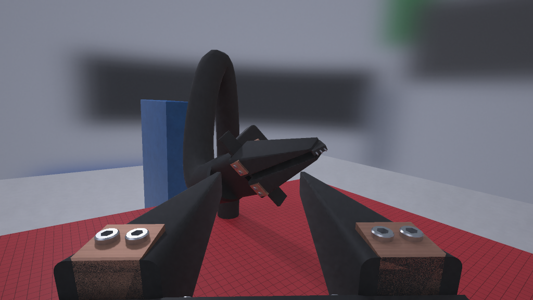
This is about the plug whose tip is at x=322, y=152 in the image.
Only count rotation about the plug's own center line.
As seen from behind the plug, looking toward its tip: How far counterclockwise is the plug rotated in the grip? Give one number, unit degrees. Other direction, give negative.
14

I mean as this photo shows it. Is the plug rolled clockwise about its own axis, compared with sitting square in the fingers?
Yes
